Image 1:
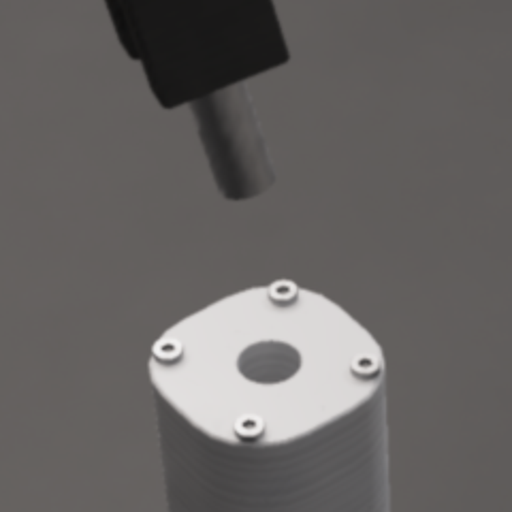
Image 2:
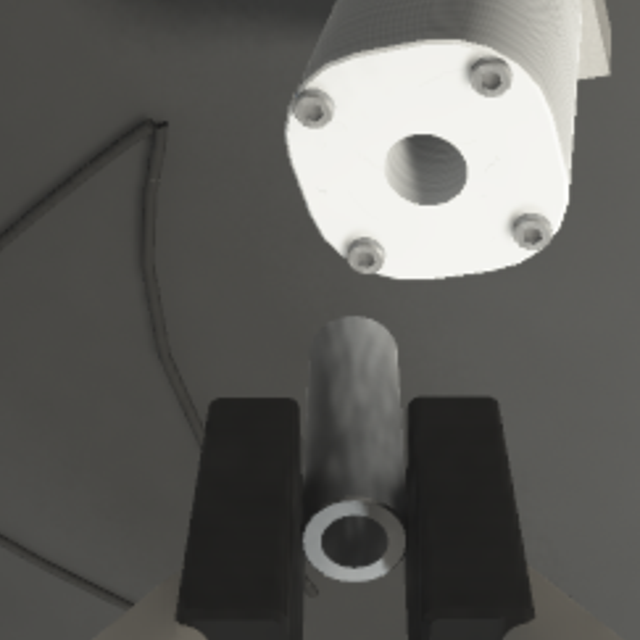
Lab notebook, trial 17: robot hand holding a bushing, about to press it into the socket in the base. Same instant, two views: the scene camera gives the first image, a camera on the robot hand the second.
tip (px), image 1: [247, 182]
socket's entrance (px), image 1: [269, 362]
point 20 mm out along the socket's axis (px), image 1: [261, 261]
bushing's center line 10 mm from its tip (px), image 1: [226, 123]
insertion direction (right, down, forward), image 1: [-0.04, 0.70, 0.72]
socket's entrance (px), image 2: [425, 170]
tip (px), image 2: [353, 355]
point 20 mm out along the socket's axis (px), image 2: [401, 268]
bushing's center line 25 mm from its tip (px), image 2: [354, 512]
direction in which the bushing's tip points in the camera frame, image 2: [-0.01, -0.57, 0.82]
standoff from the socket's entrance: 37.0 mm
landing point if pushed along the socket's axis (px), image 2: [407, 156]
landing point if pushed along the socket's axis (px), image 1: [262, 374]
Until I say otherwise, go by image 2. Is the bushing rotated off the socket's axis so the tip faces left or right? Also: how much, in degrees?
left, 7.9 deg
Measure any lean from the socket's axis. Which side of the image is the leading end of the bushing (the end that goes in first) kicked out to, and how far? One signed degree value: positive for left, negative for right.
7.9°
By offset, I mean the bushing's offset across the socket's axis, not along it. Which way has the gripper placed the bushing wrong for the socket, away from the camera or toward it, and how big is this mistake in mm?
Toward the camera, 1.3 mm.
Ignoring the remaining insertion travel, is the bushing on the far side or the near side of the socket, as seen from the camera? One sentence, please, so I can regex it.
It is on the near side.
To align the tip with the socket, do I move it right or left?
right
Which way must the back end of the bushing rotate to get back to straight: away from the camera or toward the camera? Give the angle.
Away from the camera, 11.6°
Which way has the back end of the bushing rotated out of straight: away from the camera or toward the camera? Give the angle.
Toward the camera, 11.6°
